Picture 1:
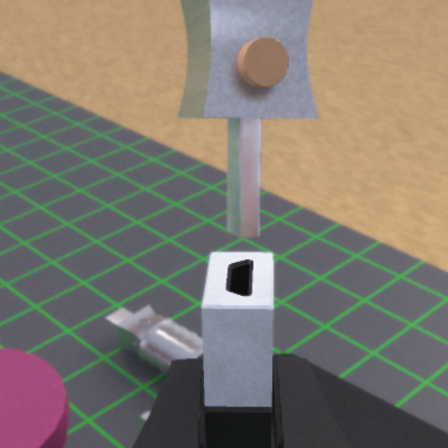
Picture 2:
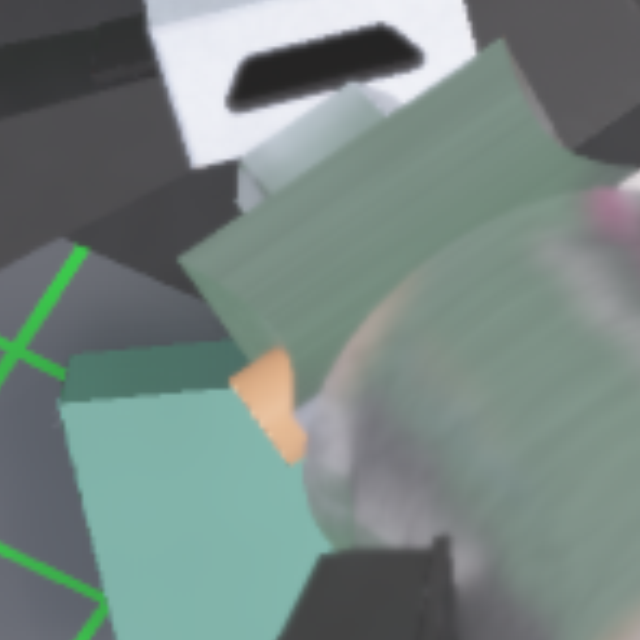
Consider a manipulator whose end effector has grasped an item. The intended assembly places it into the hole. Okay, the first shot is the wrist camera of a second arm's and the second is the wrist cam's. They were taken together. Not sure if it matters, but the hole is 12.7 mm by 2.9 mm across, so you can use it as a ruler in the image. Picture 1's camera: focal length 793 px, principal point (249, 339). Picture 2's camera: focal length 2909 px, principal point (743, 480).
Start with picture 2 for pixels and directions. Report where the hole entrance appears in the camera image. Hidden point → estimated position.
(321, 65)
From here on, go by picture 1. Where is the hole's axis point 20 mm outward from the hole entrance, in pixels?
(238, 153)
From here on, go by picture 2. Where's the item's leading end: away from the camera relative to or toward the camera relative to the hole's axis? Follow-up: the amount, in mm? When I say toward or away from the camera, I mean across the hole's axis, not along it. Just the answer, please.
away, 0.5 mm
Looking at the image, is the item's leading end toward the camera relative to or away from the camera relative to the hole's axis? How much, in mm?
away, 0.5 mm
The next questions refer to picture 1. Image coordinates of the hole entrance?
(239, 277)
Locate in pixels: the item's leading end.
(241, 234)
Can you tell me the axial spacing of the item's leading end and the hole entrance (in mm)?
8.2 mm
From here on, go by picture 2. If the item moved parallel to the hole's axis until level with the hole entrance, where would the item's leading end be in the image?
(293, 77)
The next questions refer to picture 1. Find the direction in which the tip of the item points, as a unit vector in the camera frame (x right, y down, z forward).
[-0.01, 0.97, 0.26]
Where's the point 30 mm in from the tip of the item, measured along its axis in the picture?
(243, 24)
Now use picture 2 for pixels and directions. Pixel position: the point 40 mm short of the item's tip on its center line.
(557, 420)
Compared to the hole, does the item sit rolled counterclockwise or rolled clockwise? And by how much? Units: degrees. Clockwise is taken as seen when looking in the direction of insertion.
counterclockwise, 15°
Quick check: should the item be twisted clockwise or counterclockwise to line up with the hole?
clockwise
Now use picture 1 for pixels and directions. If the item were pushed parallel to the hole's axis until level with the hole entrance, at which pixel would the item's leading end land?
(241, 282)
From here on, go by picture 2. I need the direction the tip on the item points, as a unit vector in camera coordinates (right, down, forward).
[-0.46, -0.48, 0.75]
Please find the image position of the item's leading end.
(305, 133)
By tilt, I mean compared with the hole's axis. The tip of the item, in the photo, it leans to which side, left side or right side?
left
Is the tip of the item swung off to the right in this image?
No.
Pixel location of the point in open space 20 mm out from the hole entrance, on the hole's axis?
(354, 209)
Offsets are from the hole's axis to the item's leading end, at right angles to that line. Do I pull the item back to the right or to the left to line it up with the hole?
right
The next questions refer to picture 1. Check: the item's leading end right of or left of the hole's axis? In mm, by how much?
right, 0.3 mm
